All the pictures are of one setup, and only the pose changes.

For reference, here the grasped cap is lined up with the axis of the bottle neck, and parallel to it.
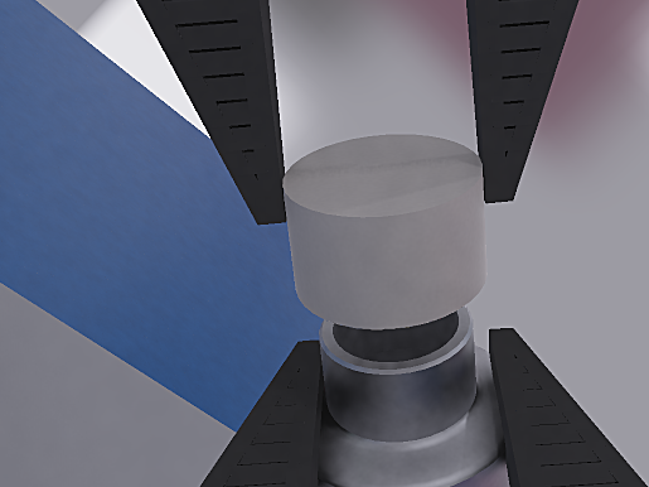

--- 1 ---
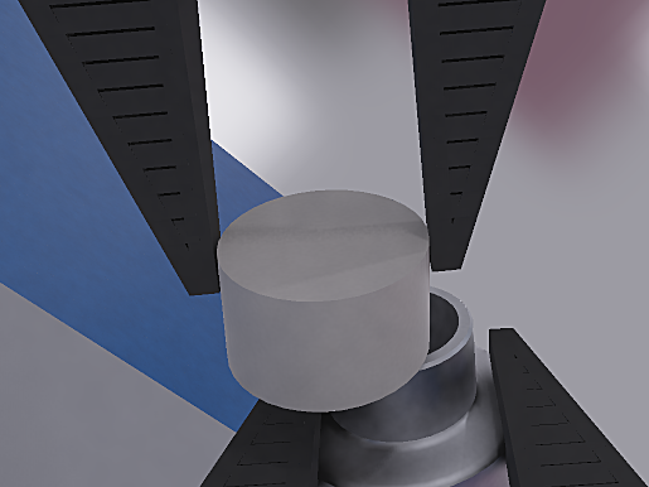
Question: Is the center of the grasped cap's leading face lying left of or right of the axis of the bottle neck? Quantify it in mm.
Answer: 10.6 mm left
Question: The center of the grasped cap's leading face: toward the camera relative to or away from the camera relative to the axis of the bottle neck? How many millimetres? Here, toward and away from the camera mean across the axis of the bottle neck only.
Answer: 7.1 mm toward
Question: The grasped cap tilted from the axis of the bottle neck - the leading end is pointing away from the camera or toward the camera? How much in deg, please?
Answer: 3 degrees away
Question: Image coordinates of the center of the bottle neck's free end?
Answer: [395, 323]

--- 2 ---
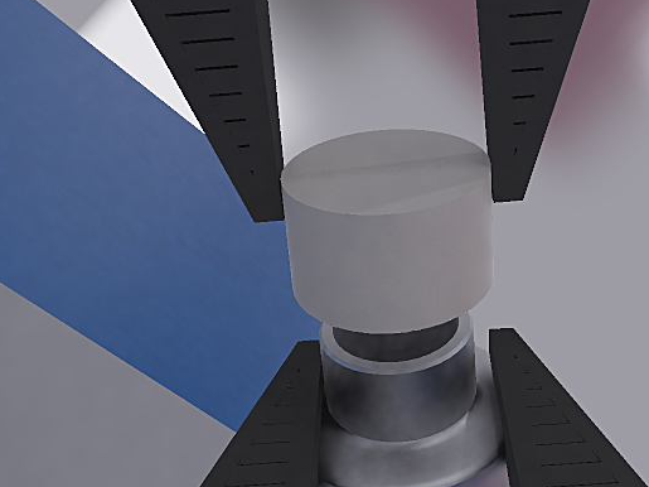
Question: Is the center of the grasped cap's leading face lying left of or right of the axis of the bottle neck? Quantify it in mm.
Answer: 0.3 mm right
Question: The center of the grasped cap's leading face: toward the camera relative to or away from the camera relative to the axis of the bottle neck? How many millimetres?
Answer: 5.5 mm toward
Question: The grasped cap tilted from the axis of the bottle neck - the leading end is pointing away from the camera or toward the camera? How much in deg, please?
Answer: 0 degrees
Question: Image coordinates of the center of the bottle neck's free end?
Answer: [395, 323]

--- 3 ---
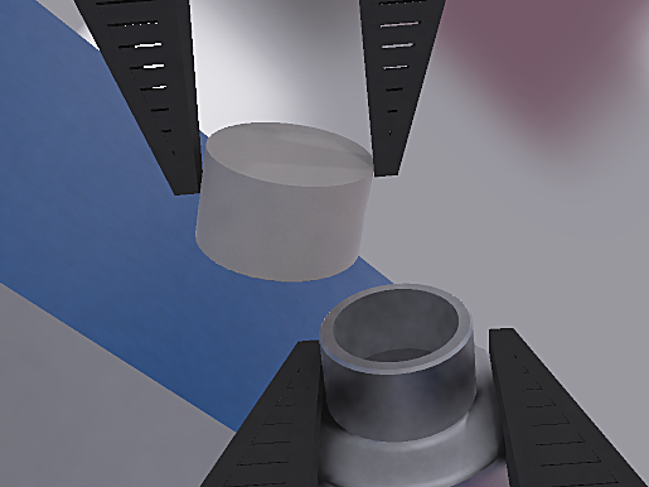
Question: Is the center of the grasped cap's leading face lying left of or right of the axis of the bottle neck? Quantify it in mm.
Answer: 18.4 mm left
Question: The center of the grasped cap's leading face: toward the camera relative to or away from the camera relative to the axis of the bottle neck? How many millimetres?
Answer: 26.2 mm away
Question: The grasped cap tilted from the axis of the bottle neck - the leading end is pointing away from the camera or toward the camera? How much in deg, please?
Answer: 0 degrees
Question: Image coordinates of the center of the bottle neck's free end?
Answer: [395, 323]

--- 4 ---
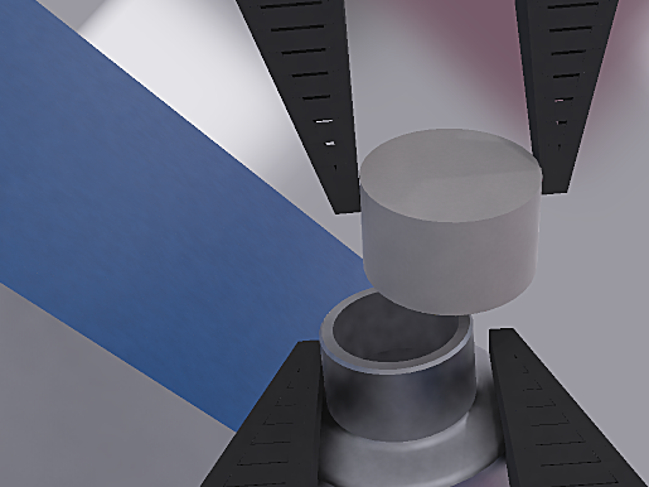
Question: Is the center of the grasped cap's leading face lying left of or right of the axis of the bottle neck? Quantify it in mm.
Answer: 9.8 mm right
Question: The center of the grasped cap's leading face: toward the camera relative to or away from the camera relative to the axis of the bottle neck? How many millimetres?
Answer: 13.1 mm away
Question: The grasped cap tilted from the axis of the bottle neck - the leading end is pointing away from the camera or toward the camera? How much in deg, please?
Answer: 7 degrees away
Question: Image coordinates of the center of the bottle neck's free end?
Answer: [395, 323]

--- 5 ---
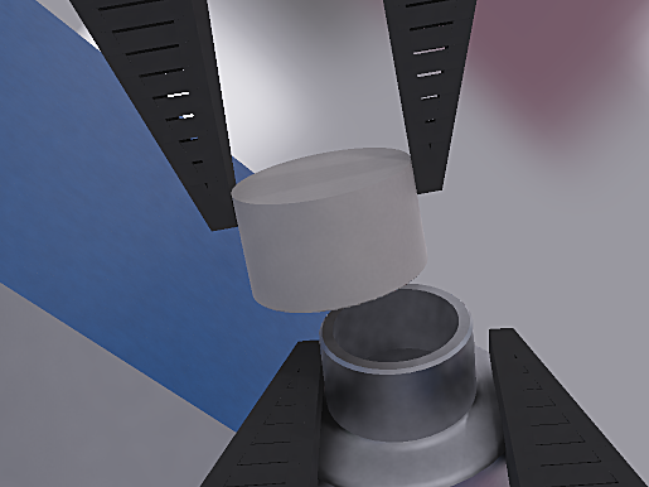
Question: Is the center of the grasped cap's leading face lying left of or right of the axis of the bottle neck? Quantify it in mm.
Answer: 8.3 mm left
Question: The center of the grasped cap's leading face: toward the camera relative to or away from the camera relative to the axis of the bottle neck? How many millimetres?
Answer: 10.8 mm away
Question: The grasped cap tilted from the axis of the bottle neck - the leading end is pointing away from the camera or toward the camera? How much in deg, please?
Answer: 9 degrees toward
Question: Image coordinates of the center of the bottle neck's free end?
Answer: [395, 323]
